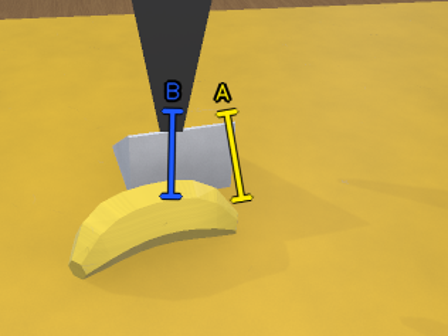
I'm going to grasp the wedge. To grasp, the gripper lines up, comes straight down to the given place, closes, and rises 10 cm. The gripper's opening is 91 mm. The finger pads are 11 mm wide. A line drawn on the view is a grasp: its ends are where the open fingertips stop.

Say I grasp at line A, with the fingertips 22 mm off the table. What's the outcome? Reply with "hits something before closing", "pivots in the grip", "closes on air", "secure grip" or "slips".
slips
